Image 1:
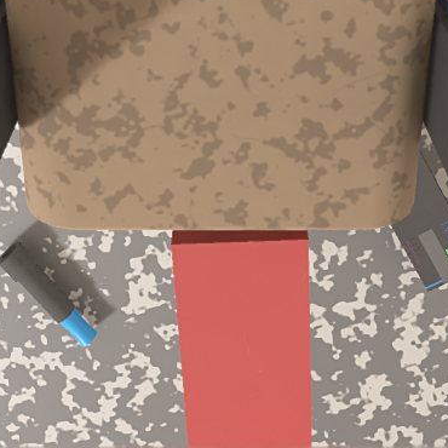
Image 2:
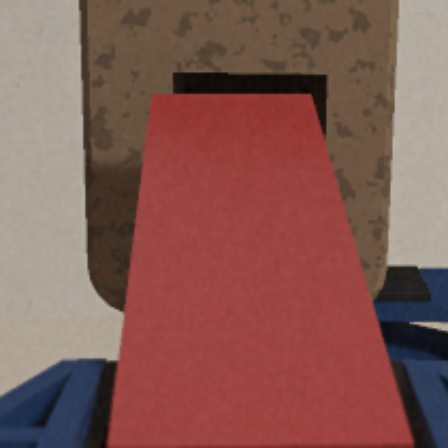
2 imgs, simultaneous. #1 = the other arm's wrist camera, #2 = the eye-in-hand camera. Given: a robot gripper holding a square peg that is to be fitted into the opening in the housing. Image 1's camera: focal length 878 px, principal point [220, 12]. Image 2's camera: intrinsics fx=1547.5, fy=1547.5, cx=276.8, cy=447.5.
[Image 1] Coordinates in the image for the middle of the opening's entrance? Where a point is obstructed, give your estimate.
[236, 153]
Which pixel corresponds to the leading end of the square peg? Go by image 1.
[238, 202]
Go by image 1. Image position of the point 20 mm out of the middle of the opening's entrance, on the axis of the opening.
[235, 261]
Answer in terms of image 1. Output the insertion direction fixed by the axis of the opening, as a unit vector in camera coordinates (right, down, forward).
[0.00, -0.92, -0.39]
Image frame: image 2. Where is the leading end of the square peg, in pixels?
[231, 171]
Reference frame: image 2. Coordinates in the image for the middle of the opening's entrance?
[249, 150]
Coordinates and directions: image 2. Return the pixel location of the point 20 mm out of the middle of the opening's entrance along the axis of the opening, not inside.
[249, 183]
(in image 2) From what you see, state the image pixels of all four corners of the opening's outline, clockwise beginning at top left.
[172, 72], [327, 74], [323, 225], [173, 224]
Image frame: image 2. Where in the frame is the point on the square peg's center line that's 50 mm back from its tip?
[241, 304]
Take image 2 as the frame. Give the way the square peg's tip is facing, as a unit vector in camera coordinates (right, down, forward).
[-0.05, -0.43, 0.90]
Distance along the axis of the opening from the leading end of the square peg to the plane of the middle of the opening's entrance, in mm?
10.5 mm
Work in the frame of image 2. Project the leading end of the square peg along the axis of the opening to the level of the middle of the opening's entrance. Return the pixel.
[232, 154]
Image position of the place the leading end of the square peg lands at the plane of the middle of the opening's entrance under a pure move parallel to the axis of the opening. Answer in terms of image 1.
[239, 145]
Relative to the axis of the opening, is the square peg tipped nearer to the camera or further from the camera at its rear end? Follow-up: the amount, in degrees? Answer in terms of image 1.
nearer, 1°
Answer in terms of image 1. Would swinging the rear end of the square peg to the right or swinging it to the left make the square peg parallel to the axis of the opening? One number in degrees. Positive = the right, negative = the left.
-3
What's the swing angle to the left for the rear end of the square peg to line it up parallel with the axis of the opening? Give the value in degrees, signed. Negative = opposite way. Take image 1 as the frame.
3
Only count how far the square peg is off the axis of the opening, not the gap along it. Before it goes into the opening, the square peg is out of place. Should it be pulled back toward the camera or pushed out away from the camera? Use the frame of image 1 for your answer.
Pulled back
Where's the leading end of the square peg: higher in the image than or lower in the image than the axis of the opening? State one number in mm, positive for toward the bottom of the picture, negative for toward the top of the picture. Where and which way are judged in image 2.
0.5
